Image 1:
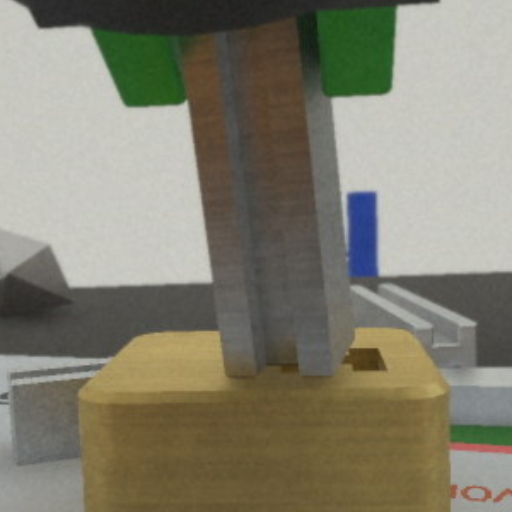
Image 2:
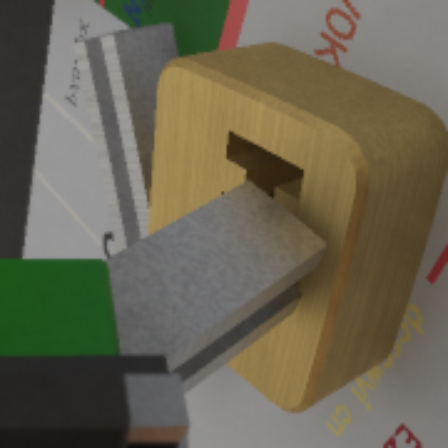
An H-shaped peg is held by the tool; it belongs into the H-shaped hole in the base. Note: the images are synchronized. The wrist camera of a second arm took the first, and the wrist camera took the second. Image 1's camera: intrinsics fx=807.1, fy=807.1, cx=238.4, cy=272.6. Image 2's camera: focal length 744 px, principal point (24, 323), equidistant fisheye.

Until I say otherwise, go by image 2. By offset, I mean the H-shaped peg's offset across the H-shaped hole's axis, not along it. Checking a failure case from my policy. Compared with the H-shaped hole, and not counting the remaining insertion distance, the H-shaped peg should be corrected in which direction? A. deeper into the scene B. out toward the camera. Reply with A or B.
A
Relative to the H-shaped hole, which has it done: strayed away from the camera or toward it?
toward
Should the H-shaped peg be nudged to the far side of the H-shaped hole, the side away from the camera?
Yes
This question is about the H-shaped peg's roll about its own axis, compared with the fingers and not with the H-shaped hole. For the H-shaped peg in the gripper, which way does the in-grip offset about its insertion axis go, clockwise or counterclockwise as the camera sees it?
clockwise
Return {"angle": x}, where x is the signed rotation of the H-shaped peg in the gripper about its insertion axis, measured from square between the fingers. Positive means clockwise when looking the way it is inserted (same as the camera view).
{"angle": 11}
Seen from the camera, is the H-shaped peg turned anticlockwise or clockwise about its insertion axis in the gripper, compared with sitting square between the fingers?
Clockwise
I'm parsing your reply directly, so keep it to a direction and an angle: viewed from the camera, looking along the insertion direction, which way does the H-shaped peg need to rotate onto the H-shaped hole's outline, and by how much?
counterclockwise 14°
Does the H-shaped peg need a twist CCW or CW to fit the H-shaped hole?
It needs a 14° twist CCW.
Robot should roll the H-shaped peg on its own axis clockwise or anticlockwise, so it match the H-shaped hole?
anticlockwise
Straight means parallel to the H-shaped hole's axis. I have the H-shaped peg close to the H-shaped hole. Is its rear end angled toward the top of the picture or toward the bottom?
Bottom
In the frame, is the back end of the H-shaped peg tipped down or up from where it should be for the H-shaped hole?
down
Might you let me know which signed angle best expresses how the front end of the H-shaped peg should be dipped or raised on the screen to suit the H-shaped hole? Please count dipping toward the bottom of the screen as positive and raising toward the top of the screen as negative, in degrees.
+8°
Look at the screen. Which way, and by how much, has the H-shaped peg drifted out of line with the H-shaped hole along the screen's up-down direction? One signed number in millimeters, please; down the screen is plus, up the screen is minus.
+10.6 mm
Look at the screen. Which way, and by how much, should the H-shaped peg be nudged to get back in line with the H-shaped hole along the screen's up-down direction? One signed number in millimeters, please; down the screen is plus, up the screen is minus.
-10.6 mm
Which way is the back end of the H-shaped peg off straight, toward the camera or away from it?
Toward the camera, by 2°.
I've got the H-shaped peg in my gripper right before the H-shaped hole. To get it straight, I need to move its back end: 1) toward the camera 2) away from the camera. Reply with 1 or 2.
2
